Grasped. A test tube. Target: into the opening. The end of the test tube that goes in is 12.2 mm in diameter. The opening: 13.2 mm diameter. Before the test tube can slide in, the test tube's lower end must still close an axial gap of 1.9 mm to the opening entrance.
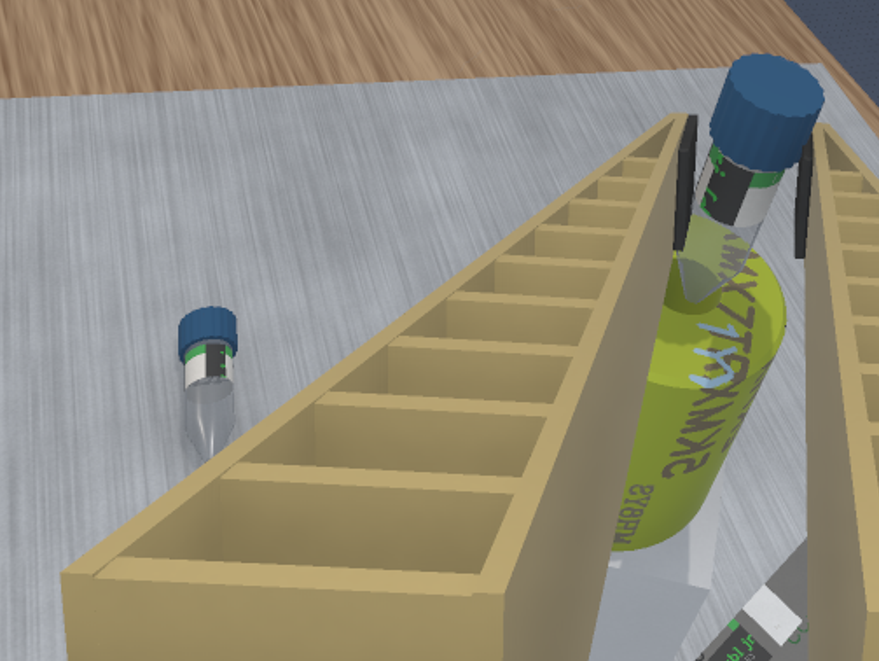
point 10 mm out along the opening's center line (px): (702, 246)
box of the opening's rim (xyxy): [649, 257, 722, 314]

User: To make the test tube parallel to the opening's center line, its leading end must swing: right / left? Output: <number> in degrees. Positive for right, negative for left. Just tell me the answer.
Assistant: -1
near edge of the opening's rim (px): (675, 311)

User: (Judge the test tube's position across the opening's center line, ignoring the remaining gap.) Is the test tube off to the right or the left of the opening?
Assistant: It's off to the right.
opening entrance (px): (686, 285)
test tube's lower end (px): (693, 296)

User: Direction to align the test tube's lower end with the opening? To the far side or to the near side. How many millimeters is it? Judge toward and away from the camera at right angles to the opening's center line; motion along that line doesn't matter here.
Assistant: 4 mm to the far side

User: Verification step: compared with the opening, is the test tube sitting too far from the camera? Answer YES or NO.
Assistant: NO
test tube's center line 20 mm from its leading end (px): (726, 213)
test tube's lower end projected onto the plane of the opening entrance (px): (690, 303)
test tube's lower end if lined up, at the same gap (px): (689, 278)
